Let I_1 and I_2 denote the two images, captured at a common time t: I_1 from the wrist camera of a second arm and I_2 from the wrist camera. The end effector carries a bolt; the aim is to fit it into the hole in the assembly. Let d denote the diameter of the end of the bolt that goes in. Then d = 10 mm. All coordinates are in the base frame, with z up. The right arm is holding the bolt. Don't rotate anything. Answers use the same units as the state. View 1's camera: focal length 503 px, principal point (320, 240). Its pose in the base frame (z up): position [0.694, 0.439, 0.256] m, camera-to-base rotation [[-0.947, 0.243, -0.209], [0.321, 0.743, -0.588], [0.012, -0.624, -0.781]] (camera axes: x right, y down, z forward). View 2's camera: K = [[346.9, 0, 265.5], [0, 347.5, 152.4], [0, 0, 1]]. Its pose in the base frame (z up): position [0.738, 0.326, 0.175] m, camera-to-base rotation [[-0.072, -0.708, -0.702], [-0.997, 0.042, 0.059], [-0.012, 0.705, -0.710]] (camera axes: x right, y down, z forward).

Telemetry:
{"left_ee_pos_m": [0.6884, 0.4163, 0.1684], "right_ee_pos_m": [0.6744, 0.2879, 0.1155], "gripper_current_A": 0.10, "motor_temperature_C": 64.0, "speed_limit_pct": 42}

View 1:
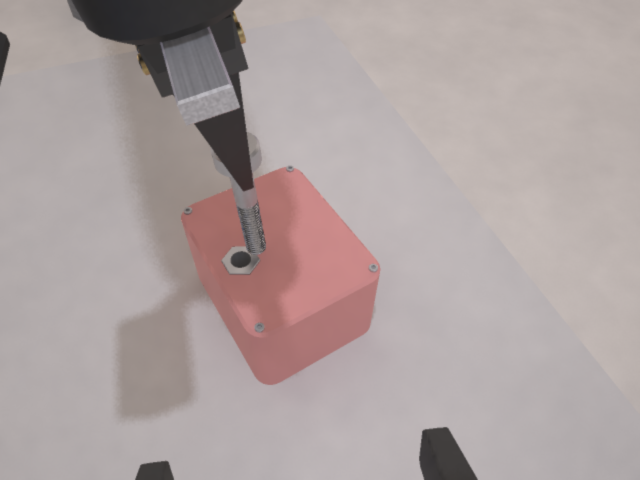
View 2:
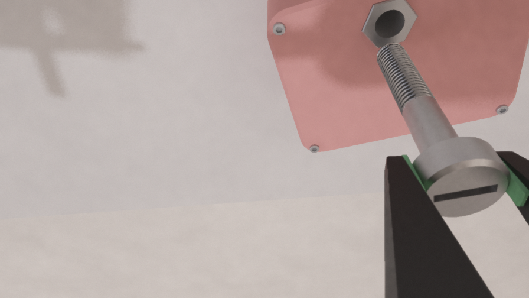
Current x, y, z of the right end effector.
[0.6744, 0.2879, 0.1155]
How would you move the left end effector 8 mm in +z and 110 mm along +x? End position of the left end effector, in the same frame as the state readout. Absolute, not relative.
[0.7984, 0.4163, 0.1764]
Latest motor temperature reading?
64.0 C
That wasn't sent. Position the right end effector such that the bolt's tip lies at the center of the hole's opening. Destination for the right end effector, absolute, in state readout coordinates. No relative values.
[0.6829, 0.2881, 0.1095]
